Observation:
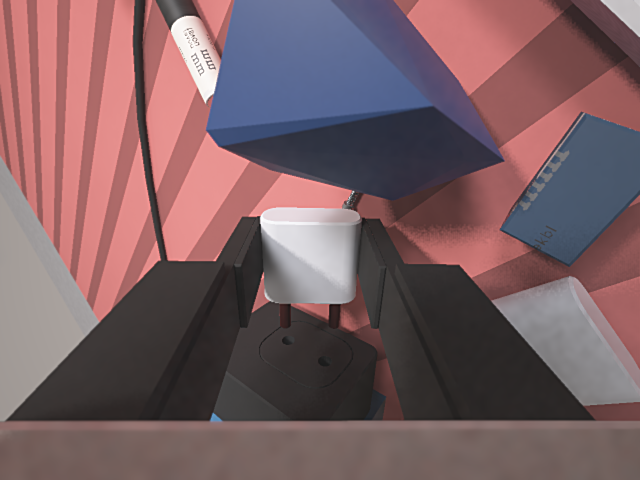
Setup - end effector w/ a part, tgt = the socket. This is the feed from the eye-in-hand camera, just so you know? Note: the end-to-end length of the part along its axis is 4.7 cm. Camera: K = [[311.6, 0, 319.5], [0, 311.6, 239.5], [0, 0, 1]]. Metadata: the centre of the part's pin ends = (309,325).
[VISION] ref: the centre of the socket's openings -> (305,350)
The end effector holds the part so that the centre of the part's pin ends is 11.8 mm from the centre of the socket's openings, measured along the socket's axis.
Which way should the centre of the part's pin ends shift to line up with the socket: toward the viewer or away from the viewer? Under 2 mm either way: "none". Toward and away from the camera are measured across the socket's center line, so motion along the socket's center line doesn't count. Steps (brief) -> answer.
Tip at (309,325), socket at (305,350)
Gap along the axis ≈ 11.8 mm
Pushed straight in, it lands at (309,348)
Its miss has a component of 1.5 px away from the viewer
Scale that way ≈ 1.79 px/mm
Offset = 1.5 / 1.79 = 0.8 mm
Answer: none
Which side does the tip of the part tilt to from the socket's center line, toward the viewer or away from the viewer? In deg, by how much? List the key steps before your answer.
Tip at (309,325)
30 mm back along its center line: (310,258)
If it were straight, that would be at (310,258)
The difference has a component of 0.0 px away from the viewer
At about 1.32 px/mm, that's 0.0 / 1.32 = 0.0 mm
Its back end leans asin(0.0 / 30) = 0° that way
Answer: 0 deg
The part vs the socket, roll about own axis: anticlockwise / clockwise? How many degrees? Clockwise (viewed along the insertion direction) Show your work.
Across its tip, its midline runs from (280,325) to (339,326)
Matched to the socket, that would run from (287,314) to (334,338)
So it's rolled about 37° anticlockwise
Answer: 37 deg anticlockwise
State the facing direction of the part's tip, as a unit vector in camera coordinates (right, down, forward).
[-0.03, 0.91, 0.41]
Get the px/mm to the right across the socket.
2.5
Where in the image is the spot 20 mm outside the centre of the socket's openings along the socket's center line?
(306,310)
